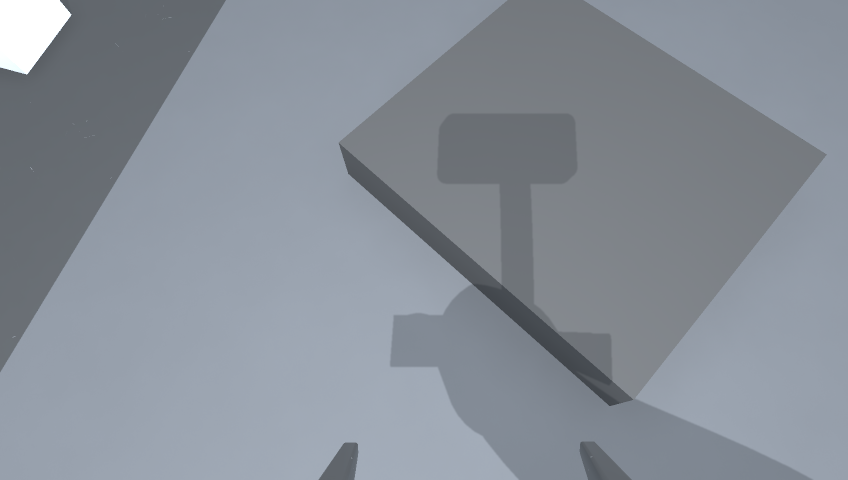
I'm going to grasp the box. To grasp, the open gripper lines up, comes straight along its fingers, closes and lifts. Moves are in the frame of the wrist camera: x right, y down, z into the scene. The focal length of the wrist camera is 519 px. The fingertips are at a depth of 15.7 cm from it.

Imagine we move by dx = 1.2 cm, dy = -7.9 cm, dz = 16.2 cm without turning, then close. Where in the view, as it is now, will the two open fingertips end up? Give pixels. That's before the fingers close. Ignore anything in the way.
(411, 213) and (520, 212)

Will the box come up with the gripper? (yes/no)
no
